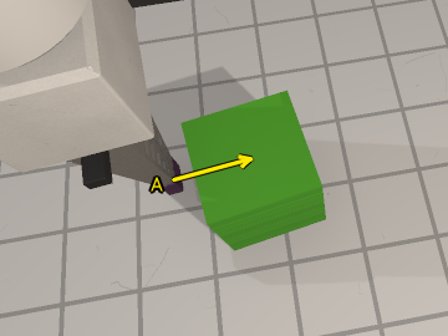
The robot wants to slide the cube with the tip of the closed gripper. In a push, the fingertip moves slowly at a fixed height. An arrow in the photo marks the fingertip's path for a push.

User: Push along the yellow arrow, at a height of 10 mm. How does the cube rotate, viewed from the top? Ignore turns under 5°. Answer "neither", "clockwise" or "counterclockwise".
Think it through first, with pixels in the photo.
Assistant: The push goes from (174, 179) to (250, 159).
In the photo, it goes mostly right.
The center of mass is at (259, 175). Projected to the push's height, it's at (265, 187).
The push's line passes above the center of mass.
Pushing right, above the center of mass, turns it clockwise.
Answer: clockwise
